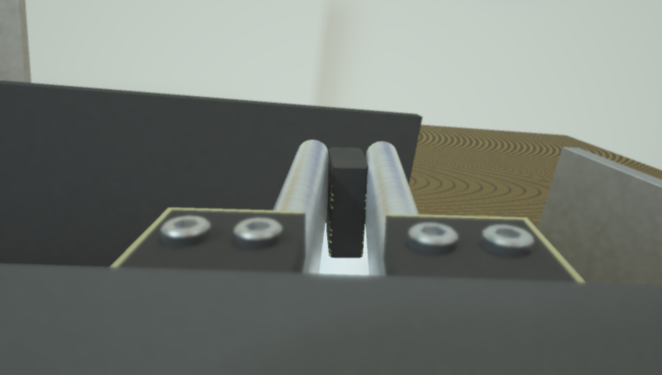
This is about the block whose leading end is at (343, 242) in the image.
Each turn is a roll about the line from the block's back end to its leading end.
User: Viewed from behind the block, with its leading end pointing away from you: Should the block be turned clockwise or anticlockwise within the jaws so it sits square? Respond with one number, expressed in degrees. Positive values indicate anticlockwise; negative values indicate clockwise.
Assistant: -5

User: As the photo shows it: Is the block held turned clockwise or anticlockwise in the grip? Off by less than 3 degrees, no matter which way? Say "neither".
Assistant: anticlockwise

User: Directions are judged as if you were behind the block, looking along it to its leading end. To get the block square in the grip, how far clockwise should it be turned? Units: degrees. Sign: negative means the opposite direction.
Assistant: +5
